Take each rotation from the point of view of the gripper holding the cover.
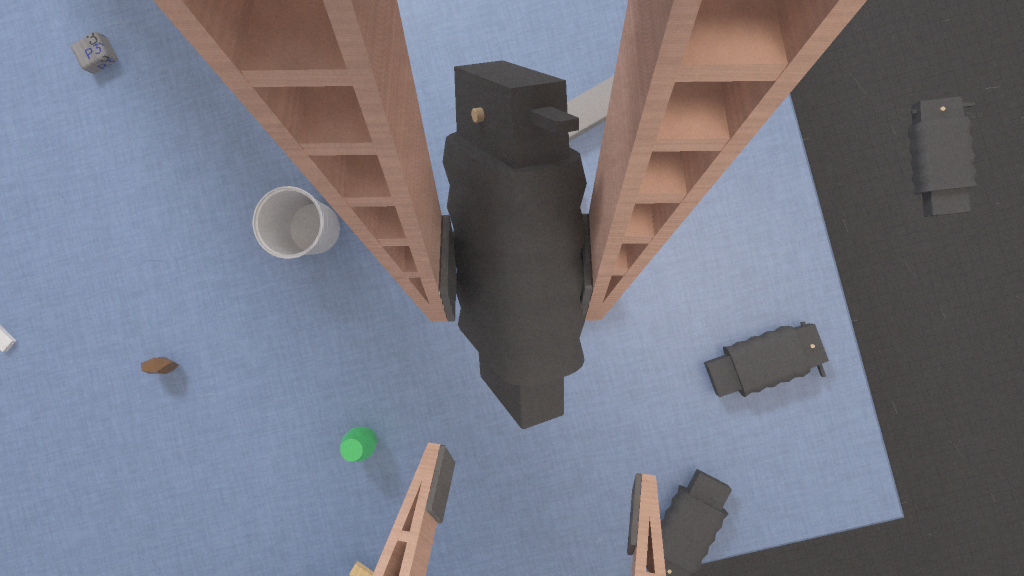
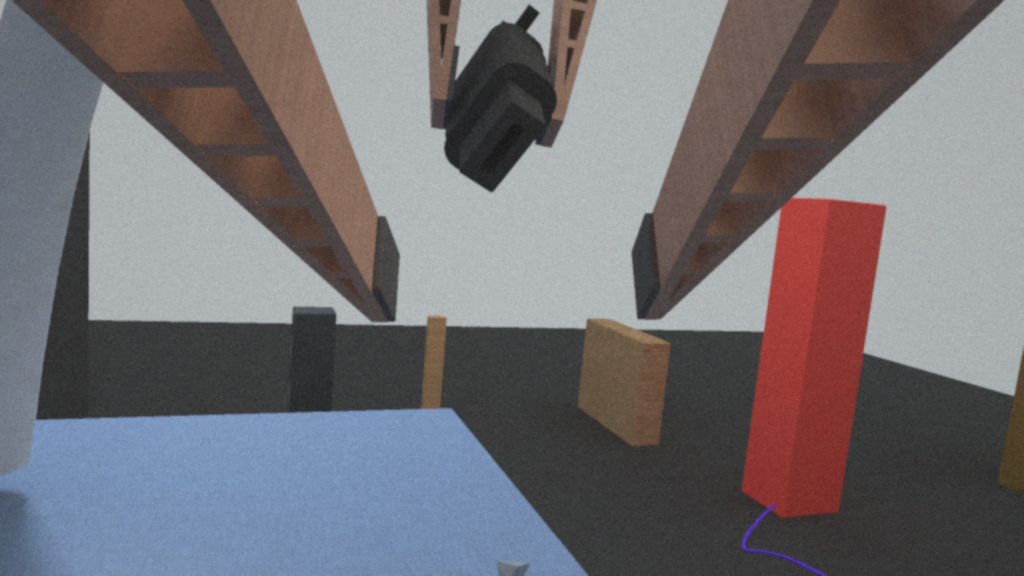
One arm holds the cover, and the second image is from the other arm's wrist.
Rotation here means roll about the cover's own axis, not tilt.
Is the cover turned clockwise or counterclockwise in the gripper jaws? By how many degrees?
26.2° counterclockwise
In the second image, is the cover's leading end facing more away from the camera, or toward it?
toward
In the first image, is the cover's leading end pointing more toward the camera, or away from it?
away
